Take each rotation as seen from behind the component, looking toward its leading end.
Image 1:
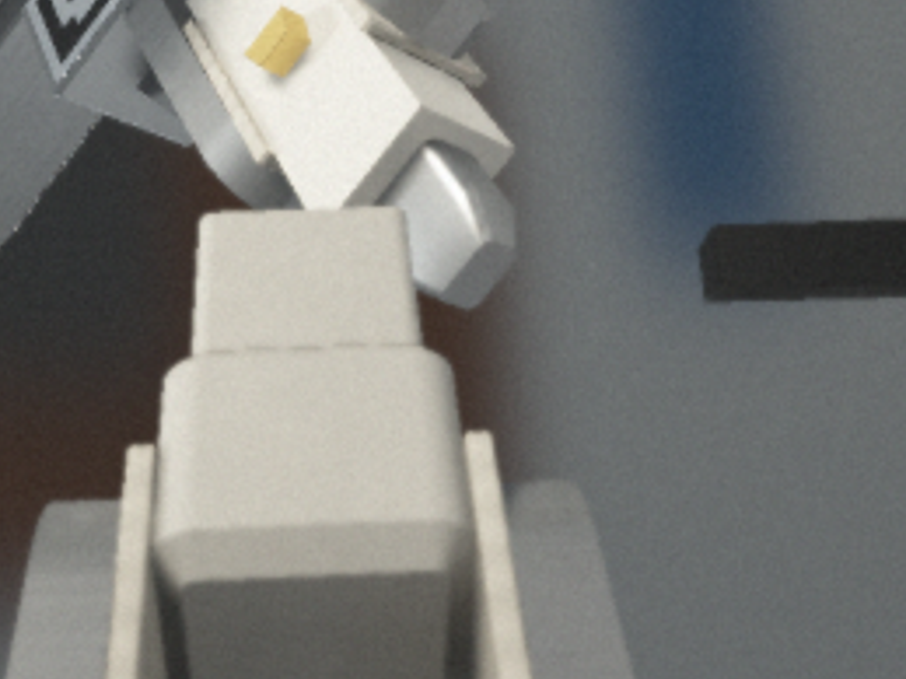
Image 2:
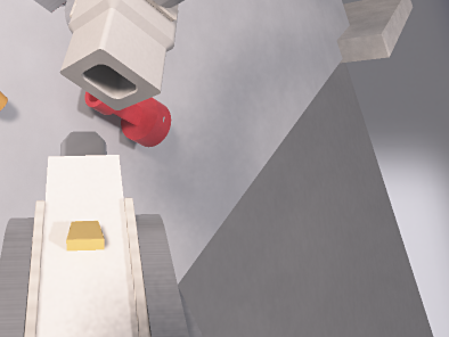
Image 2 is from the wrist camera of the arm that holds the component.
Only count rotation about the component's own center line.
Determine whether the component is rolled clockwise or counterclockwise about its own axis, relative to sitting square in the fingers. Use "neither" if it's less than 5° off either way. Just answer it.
neither
